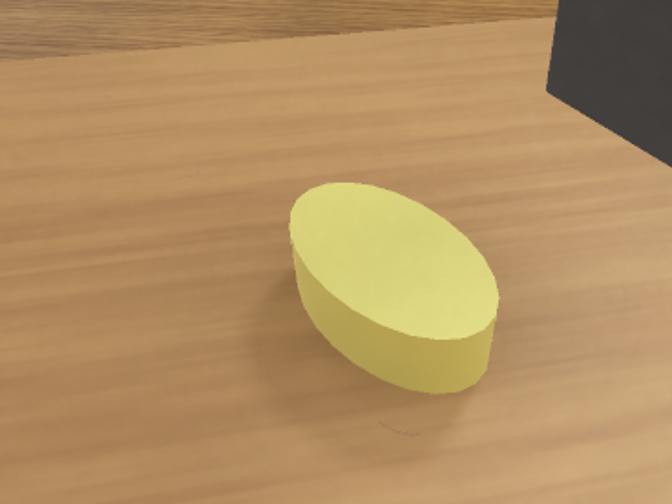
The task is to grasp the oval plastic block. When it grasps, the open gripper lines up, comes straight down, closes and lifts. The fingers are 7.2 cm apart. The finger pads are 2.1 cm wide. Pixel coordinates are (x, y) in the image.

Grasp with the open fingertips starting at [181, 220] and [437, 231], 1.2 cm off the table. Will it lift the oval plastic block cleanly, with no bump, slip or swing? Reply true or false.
false
